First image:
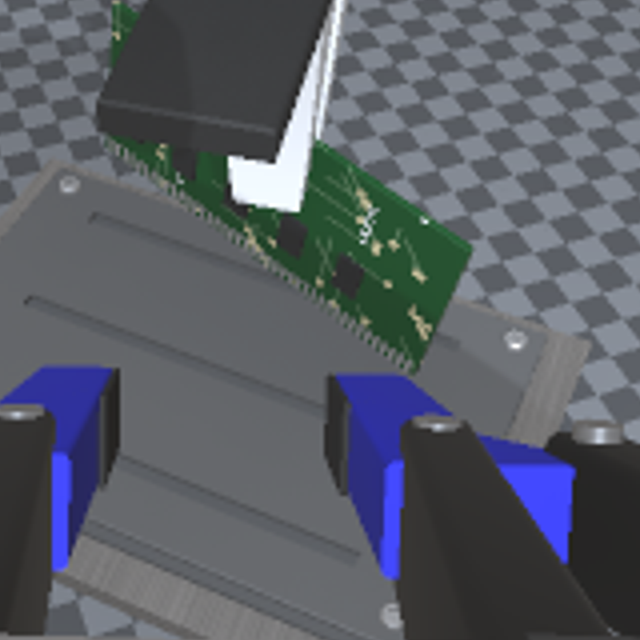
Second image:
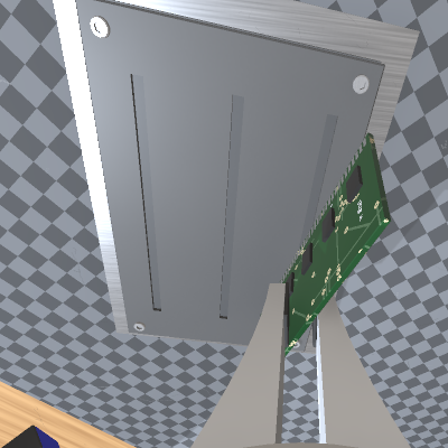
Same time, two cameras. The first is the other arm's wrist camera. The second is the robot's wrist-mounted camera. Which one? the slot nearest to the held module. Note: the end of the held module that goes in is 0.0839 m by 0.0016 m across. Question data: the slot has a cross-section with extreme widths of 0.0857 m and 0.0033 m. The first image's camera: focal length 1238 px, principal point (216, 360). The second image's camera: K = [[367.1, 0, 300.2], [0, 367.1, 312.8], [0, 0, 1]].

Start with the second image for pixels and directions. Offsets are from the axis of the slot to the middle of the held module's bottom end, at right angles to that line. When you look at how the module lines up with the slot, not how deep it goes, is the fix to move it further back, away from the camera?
Yes
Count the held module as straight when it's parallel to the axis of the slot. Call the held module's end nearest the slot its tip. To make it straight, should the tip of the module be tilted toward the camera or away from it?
The tip should be tilted 8° away from the camera.
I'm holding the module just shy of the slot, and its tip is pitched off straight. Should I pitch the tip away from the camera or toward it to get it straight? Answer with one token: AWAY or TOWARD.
AWAY
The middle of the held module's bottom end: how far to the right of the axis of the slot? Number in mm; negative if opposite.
-0.3
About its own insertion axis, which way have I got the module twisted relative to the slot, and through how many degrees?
Clockwise, through 14 degrees.
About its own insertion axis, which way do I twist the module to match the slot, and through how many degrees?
Counterclockwise, through 14 degrees.
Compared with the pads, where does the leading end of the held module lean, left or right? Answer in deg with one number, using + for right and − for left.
2
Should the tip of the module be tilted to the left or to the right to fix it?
The tip should be tilted to the left.
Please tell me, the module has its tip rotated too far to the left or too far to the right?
Too far to the right.
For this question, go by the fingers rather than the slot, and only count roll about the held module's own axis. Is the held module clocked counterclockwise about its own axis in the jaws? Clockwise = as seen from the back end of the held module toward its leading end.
No
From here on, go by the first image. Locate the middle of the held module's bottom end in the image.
(254, 254)
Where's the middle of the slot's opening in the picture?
(267, 278)
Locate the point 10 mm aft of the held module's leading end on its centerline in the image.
(261, 224)
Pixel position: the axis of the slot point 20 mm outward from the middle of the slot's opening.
(270, 209)
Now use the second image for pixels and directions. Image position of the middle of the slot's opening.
(304, 241)
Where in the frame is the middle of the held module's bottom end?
(304, 244)
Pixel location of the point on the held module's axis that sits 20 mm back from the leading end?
(302, 284)
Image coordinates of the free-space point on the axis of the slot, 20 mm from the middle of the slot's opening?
(307, 272)
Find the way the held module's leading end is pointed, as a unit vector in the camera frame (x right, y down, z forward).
[0.04, -0.75, 0.66]
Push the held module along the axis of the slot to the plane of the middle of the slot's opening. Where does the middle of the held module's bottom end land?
(303, 234)
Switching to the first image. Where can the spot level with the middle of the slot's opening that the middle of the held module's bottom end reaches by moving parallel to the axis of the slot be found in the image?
(253, 277)
